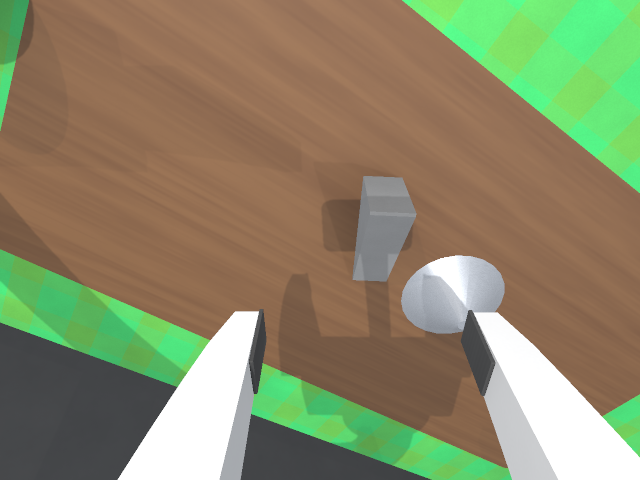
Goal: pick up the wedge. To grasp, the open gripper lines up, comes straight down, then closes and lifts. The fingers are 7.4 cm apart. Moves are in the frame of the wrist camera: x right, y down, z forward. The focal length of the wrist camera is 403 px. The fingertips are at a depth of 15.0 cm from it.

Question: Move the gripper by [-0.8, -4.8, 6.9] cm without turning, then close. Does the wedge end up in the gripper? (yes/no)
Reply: no

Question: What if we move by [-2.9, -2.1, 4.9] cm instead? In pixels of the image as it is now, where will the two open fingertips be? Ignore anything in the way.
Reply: [220, 260] and [370, 260]

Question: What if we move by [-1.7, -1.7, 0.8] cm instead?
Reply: [225, 277] and [413, 278]

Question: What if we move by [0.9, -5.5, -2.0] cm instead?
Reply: [284, 168] and [514, 168]

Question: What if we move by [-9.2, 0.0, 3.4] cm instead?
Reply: [73, 309] and [234, 309]

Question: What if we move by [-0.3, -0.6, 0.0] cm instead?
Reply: [257, 308] and [456, 309]

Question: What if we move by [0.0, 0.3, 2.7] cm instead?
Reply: [273, 318] and [442, 319]

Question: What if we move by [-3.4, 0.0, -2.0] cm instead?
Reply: [152, 337] and [380, 338]

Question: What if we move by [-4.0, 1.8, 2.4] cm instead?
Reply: [180, 354] and [351, 355]
